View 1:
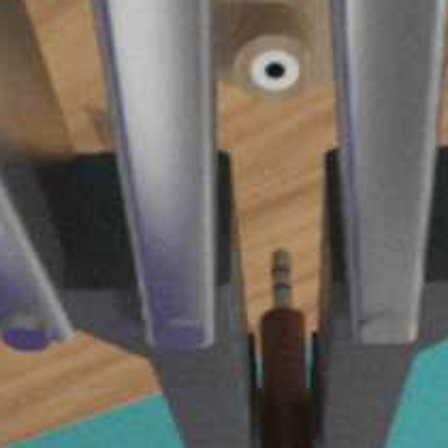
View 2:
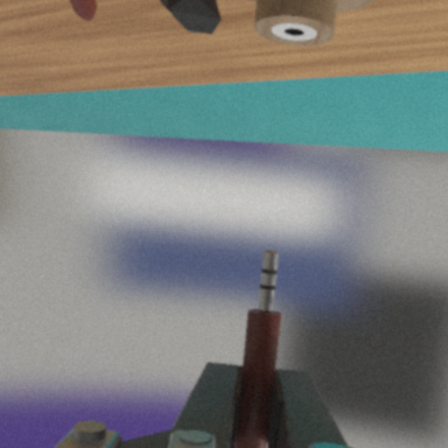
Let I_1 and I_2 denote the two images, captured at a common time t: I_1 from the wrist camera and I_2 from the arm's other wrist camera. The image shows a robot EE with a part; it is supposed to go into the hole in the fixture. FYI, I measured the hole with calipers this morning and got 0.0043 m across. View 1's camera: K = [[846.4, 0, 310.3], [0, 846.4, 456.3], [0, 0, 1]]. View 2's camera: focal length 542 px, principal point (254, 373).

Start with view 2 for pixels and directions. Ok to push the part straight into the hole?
Yes. It's lined up and straight, so slide it straight in.
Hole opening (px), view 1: (275, 70)
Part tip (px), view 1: (280, 252)
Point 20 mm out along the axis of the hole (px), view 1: (277, 148)
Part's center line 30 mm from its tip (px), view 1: (285, 403)
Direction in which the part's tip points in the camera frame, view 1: [-0.04, -0.92, 0.40]
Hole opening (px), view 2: (294, 31)
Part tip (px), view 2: (271, 250)
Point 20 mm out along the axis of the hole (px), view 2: (283, 136)
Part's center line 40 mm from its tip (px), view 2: (253, 417)
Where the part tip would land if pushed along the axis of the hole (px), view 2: (294, 31)
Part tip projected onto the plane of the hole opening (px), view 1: (275, 70)
